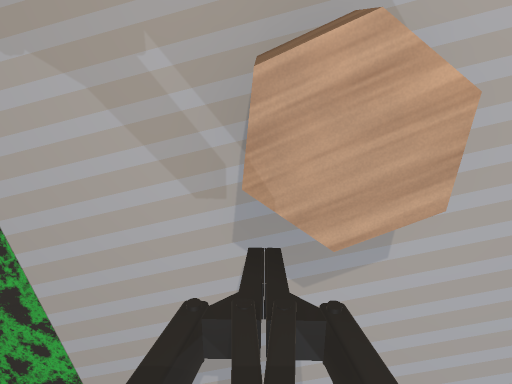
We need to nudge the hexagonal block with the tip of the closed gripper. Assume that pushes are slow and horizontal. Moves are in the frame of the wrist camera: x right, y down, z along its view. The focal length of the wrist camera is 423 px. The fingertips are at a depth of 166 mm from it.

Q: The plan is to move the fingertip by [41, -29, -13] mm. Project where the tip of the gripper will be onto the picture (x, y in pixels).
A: [377, 190]

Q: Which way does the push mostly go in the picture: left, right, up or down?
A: right

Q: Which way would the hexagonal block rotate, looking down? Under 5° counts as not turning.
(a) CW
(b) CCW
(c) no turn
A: b
